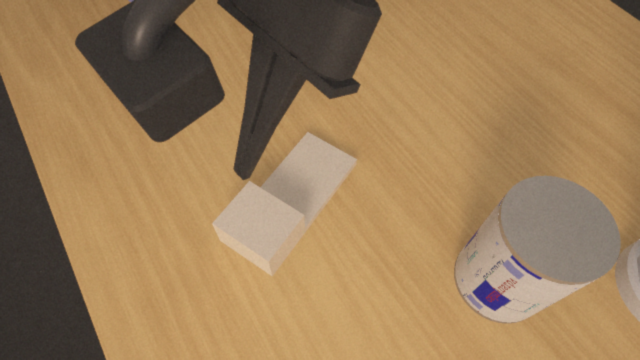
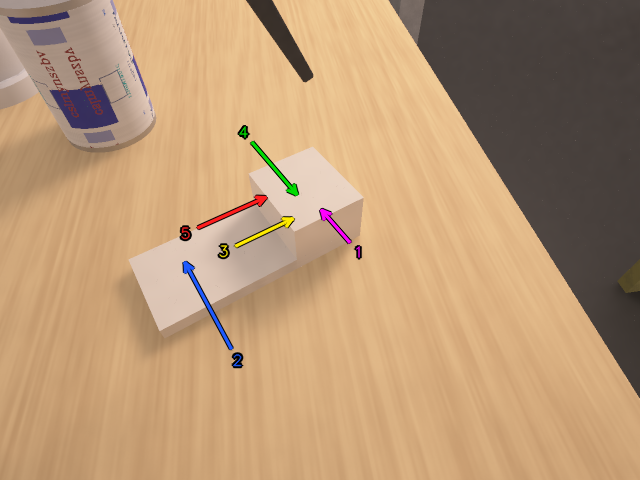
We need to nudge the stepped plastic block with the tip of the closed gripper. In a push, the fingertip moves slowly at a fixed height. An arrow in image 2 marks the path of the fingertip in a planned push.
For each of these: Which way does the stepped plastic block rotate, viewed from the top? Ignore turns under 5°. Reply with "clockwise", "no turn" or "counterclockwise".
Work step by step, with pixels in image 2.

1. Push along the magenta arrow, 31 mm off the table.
Center of mass: [277, 223]
Path: [349, 241] to [321, 210]
Looking along the push, its line passes 21 mm right of the center of mass.
Pushing on the right turns it counterclockwise.
Answer: counterclockwise
